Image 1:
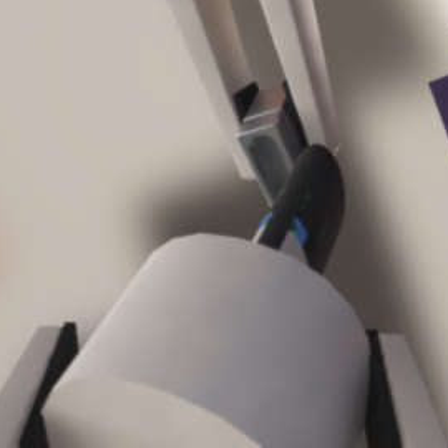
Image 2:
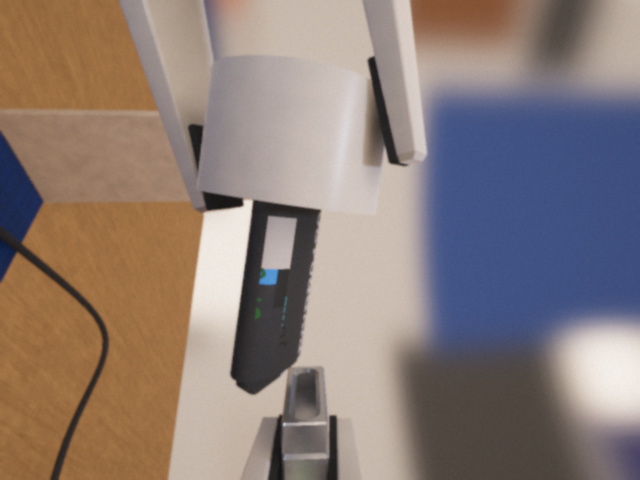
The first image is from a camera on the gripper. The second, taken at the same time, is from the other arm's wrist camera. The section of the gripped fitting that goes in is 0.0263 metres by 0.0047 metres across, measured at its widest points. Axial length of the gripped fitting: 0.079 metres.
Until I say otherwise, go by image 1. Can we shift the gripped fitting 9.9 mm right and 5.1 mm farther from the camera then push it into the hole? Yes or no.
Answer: No. That move goes the wrong way. Tilt the gripped fitting's tail end 8° right and 5° closer to the camera, pivoting on its tip. Twist it 25° counterclockwise, as seen from its tail end. Move the gripped fitting 9.9 mm left and 5.1 mm farther from the camera. Then slide it straight in.

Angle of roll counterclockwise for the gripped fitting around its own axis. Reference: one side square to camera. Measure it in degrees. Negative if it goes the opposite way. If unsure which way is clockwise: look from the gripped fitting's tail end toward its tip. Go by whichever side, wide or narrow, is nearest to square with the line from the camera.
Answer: 18
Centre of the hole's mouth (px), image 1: (281,185)
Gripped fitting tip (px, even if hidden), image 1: (324,183)
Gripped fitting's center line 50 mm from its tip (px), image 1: (249,346)
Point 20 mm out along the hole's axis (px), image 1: (265,236)
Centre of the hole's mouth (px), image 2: (305,390)
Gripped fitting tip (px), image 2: (265,383)
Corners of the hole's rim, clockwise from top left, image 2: (296,370), (315,369), (316,416), (292,417)
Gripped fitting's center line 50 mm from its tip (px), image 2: (290,203)
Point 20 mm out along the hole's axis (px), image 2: (304,318)
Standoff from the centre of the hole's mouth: 1.7 mm
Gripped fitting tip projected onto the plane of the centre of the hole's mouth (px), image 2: (265,388)
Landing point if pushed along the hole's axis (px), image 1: (325,180)

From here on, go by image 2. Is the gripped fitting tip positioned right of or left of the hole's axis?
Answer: Left

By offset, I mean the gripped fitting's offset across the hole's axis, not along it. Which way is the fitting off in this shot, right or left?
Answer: It's off to the left.

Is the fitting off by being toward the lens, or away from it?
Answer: Away from the lens, 2.3 mm.
